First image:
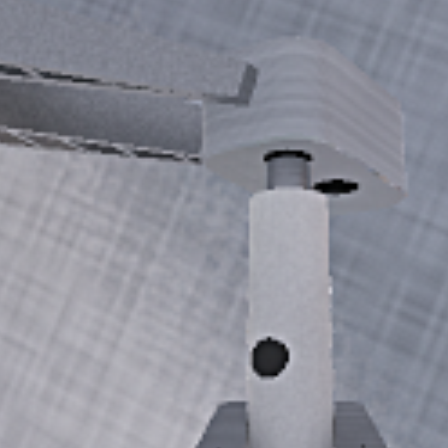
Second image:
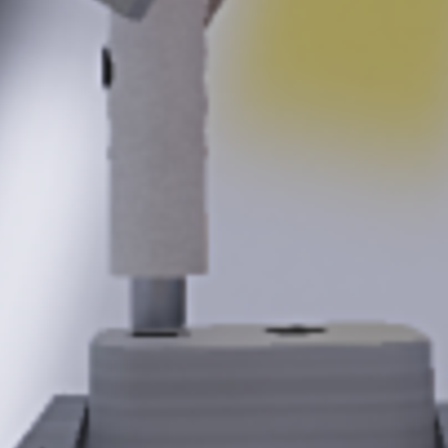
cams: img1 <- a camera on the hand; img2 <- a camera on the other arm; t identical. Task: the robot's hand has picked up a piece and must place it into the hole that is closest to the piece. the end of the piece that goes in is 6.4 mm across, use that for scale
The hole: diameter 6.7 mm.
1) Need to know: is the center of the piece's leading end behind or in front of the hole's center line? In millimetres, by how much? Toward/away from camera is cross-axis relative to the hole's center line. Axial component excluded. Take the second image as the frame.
0 mm
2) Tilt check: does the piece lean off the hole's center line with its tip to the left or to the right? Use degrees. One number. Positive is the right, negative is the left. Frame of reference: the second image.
0
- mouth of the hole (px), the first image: (288, 158)
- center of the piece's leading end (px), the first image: (288, 163)
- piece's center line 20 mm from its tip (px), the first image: (289, 298)
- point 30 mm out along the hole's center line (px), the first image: (290, 366)
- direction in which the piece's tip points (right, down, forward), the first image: [0.00, -0.90, 0.43]
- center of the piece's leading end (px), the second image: (158, 325)
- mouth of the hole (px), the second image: (158, 333)
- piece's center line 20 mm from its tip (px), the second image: (157, 146)
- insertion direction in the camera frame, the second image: [0.01, 0.99, -0.16]
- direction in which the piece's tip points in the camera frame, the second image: [0.01, 0.99, -0.16]
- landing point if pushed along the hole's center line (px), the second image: (158, 333)
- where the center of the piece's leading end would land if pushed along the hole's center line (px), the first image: (288, 158)
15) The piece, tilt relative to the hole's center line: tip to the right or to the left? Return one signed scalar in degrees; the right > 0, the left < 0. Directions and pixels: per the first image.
0
